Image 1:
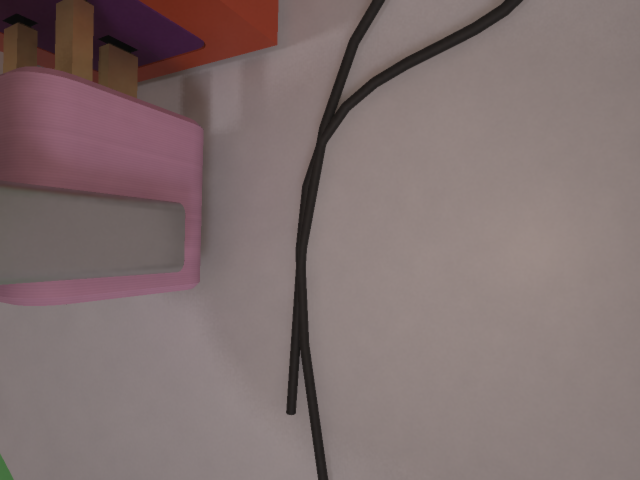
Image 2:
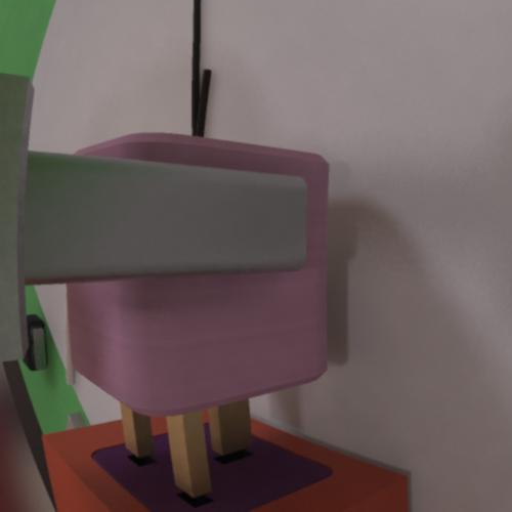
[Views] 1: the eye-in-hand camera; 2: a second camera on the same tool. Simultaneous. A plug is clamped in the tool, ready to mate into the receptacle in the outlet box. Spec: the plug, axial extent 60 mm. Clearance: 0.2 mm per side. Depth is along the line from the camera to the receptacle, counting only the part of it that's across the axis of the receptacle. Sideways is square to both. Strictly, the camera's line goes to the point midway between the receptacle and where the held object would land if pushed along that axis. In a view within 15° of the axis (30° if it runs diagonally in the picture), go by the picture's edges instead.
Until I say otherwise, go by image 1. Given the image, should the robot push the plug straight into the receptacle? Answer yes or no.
Yes. It's lined up and straight, so slide it straight in.
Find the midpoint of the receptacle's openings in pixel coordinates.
(89, 30)
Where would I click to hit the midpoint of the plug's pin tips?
(89, 36)
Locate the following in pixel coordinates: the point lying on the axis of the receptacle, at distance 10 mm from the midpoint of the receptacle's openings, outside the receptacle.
(88, 72)
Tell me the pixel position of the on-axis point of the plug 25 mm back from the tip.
(87, 141)
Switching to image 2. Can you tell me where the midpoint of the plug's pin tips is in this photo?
(204, 458)
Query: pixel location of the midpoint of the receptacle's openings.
(204, 465)
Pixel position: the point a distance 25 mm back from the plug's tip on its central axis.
(193, 339)
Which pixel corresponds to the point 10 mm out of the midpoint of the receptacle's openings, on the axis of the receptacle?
(199, 419)
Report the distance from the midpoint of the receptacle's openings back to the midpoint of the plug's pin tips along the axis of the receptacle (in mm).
1.5
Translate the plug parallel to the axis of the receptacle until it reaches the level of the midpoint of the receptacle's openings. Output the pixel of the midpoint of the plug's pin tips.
(204, 465)
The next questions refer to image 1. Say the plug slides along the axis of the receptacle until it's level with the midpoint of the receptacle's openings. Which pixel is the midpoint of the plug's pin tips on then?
(89, 30)
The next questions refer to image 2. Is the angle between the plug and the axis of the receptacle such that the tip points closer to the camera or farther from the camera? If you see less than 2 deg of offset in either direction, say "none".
none
